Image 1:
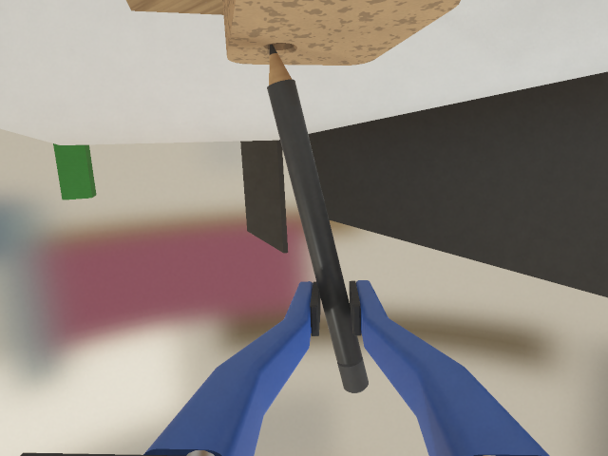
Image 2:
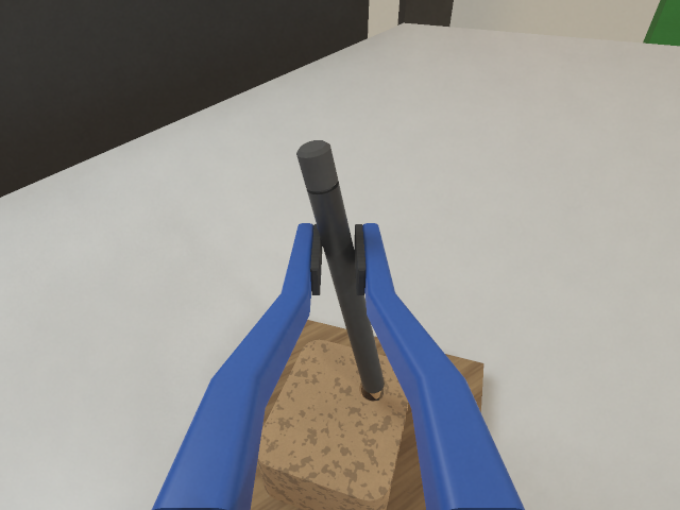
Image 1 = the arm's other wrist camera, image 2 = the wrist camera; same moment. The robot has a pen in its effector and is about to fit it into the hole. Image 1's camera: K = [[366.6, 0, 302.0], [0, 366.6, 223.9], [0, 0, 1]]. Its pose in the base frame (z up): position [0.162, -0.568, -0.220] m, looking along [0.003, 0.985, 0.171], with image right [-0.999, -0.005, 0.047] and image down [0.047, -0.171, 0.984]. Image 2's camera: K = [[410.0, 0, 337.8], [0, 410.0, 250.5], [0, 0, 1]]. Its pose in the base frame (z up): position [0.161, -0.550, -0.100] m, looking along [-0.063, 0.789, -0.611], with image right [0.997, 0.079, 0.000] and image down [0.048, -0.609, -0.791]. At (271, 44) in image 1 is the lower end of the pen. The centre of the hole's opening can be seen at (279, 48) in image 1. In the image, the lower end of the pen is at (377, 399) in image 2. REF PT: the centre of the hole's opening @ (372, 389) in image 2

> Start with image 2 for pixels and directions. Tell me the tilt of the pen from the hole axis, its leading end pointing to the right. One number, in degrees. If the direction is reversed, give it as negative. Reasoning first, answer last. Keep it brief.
Leading end at (377, 399)
50 mm back along its center line: (357, 319)
If it were straight, that would be at (386, 317)
The difference has a component of 28.6 px to the left
At about 2.9 px/mm, that's 28.6 / 2.9 = 9.9 mm
Its tail end leans asin(9.9 / 50) = 11° that way, so its leading end points to the right
=> 11
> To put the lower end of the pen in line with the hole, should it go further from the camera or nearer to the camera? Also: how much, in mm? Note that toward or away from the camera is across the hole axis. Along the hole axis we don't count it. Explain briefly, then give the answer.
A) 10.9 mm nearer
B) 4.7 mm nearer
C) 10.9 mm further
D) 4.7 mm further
Image 2: leading end at (377, 399), hole at (372, 389)
Image 1: leading end at (271, 44), hole at (279, 48)
Let g be the gap along the axis, d the offset away from image 2's camera, and s the offset to the right in image 2
s ≈ 2.5 mm
In image 2 it looks -3.8 mm out along the axis: 0.56 g + 0.83 d - 0.01 s = -3.8
In image 1 it looks -1.1 mm out along the axis: 0.96 g + 0.27 d - 0.01 s = -1.1
Solving: g = 0.2 mm, d = -4.7 mm
=> D
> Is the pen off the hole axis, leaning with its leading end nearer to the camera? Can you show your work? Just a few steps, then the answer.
Leading end at (377, 399)
50 mm back along its center line: (357, 319)
If it were straight, that would be at (386, 317)
The difference has a component of 3.7 px nearer to the camera
At about 2.13 px/mm, that's 3.7 / 2.13 = 1.7 mm
Its tail end leans asin(1.7 / 50) = 2° that way, so its leading end points further from the camera
=> no
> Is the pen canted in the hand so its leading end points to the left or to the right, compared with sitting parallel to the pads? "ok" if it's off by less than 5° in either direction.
right
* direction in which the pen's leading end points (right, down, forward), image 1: [-0.25, -0.96, -0.15]
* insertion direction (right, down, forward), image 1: [-0.05, -0.98, -0.17]
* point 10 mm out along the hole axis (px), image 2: (373, 375)
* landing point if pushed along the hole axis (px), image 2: (377, 400)
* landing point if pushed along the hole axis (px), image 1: (271, 44)
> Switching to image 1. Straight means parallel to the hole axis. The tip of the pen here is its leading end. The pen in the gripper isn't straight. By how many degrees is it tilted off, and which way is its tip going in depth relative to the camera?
2°, tip away from the camera
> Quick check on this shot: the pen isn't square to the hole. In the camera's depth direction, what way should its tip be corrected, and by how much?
Toward the camera, 2°
